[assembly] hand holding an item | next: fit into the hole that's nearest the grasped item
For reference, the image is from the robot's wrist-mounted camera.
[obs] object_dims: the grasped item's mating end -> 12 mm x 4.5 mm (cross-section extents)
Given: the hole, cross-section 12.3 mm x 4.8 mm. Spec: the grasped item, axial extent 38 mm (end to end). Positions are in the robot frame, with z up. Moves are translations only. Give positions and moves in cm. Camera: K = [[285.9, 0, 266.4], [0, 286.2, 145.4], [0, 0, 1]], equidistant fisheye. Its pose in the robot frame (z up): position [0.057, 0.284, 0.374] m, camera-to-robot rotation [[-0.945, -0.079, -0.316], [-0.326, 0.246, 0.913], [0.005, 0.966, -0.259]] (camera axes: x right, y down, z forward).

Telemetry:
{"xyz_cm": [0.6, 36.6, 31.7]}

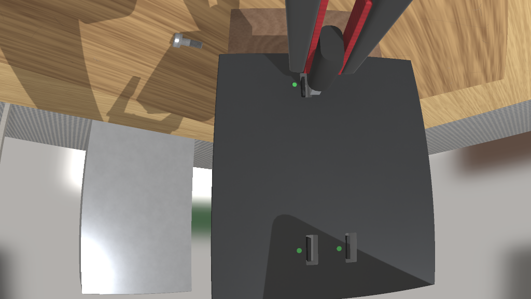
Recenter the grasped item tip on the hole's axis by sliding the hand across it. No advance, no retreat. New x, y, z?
[0.9, 36.7, 31.7]
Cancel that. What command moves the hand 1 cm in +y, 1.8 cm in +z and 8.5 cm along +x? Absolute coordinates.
[9.1, 37.6, 33.5]
